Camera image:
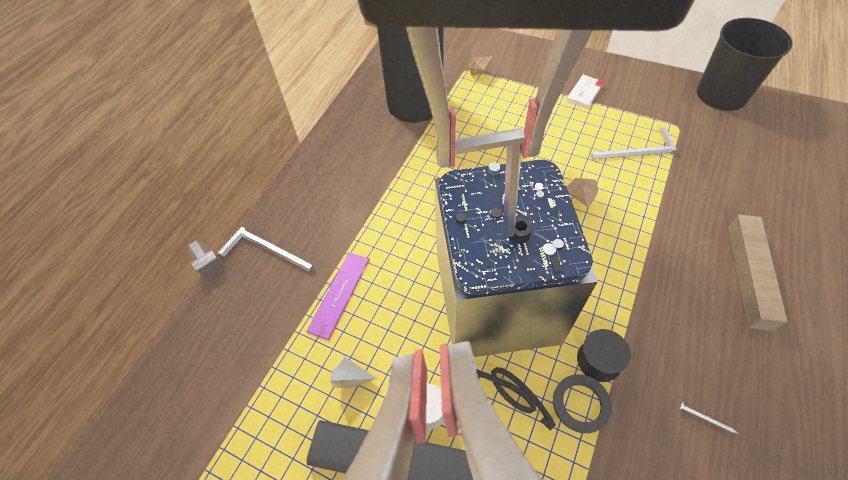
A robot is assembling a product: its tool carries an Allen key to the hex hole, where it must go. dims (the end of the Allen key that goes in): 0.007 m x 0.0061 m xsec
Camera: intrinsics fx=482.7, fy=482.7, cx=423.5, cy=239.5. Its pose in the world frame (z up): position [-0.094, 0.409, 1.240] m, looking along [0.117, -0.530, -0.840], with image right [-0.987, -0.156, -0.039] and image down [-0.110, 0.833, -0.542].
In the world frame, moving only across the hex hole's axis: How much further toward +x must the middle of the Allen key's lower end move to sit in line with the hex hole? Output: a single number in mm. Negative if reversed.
-6.8
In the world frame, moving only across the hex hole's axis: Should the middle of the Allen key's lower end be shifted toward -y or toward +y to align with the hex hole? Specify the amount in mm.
6.1 mm -y
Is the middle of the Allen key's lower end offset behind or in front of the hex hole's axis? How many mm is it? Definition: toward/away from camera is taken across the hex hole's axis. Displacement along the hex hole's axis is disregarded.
6.9 mm in front
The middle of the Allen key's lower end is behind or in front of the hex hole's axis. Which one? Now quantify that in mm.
6.9 mm in front
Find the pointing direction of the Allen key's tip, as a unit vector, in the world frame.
[-0.07, -0.02, -1.00]
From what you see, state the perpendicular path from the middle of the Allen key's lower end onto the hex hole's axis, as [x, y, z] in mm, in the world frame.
[-6.8, -6.1, 0.0]
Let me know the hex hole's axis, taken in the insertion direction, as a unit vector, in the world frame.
[0.00, 0.00, -1.00]
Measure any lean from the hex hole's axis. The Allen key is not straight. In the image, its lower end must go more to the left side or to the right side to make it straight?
left
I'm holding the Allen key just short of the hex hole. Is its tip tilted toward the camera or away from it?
Away from the camera.
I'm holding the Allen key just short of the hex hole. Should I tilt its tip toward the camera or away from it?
Toward the camera.
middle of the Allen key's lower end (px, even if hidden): [508, 233]
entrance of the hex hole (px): [521, 225]
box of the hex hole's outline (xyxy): [514, 220, 527, 230]
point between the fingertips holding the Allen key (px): [487, 158]
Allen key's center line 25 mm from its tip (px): [510, 207]
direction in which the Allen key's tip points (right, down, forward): [0.11, 0.53, 0.84]
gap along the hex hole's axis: 0.4 mm
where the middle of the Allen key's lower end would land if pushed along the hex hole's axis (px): [508, 233]
